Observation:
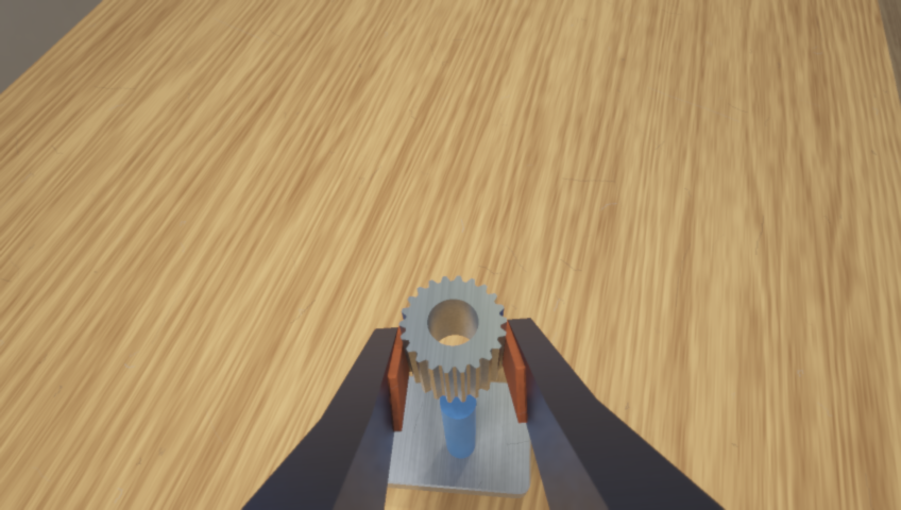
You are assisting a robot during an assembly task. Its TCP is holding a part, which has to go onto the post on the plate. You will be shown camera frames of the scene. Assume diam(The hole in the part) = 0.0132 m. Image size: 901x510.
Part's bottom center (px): (455, 355)
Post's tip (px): (457, 400)
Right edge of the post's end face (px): (476, 399)
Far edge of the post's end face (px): (456, 383)
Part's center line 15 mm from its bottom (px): (453, 334)
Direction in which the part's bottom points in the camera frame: [0.03, 0.55, 0.84]
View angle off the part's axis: 23°
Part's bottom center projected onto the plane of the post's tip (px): (458, 400)
